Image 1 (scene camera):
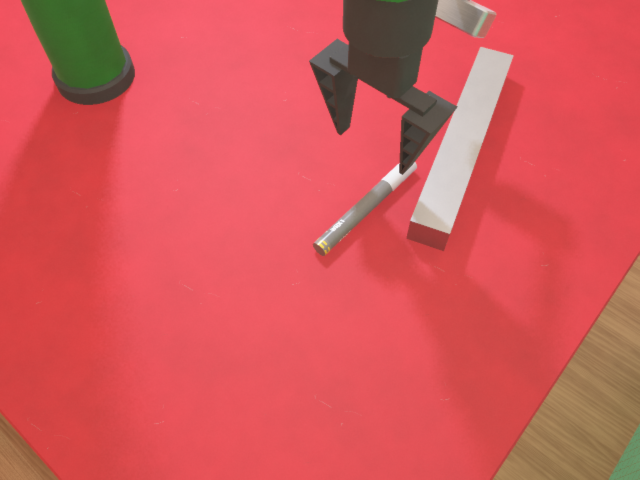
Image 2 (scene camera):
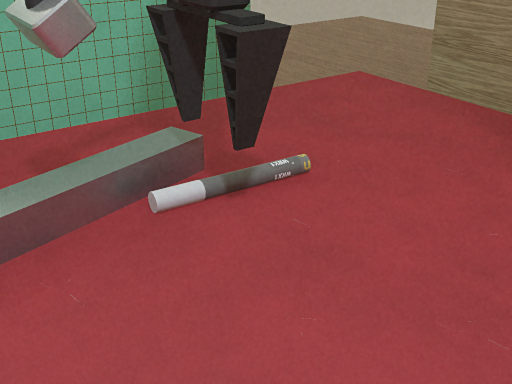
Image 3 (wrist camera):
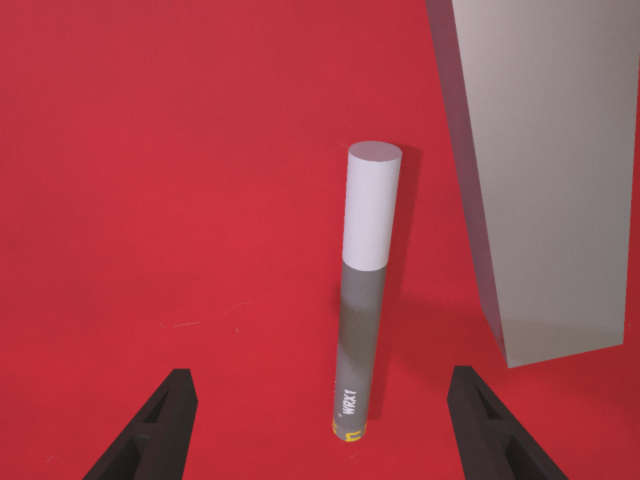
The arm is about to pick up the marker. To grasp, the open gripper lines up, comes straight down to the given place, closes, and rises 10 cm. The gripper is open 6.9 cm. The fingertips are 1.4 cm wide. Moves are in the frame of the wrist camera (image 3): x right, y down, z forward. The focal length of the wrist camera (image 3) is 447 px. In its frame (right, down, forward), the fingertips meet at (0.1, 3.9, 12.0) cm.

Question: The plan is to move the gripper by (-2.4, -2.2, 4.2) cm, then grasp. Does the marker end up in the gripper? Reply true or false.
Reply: false

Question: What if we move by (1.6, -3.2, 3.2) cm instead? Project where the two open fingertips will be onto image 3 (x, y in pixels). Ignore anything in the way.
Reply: (267, 261) and (469, 259)

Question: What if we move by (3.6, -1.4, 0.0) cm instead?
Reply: (326, 332) and (582, 330)

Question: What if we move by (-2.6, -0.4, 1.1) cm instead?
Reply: (116, 358) and (351, 356)

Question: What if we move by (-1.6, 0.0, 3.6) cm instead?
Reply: (176, 351) and (373, 349)

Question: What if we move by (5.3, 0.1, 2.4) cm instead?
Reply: (378, 363) and (591, 361)
